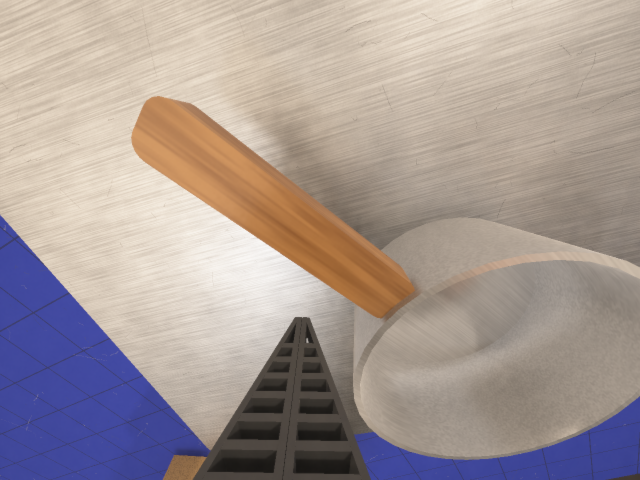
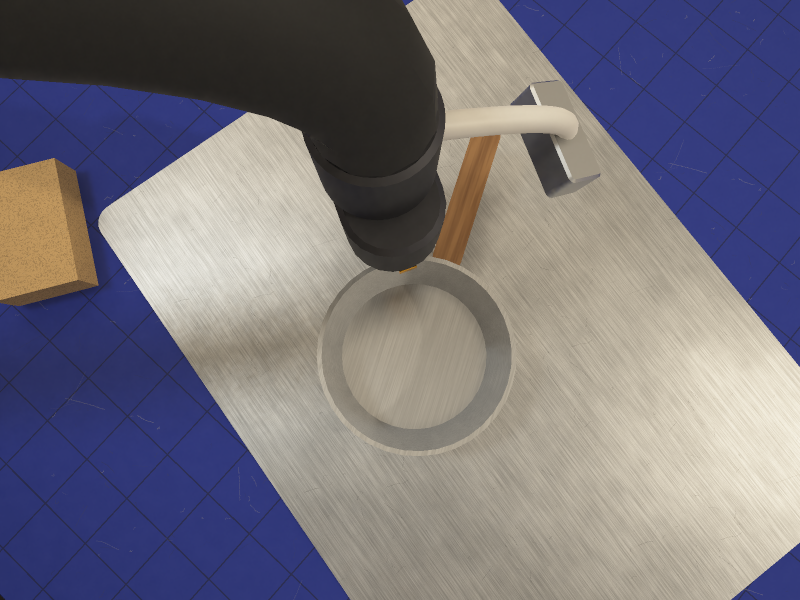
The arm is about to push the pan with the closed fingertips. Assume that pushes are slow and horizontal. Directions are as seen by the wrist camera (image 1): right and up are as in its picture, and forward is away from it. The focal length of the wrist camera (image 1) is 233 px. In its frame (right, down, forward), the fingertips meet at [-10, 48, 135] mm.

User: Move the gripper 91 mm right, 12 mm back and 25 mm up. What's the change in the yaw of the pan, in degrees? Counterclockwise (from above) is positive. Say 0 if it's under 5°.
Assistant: -30

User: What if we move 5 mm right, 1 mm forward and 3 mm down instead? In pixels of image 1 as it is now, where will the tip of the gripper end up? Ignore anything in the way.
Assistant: [311, 328]

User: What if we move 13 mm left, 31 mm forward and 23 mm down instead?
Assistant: [287, 340]

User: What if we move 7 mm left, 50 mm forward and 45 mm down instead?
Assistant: [298, 357]

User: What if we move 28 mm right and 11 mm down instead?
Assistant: [351, 342]

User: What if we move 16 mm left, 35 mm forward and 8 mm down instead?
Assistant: [283, 316]

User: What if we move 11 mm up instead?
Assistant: [302, 304]
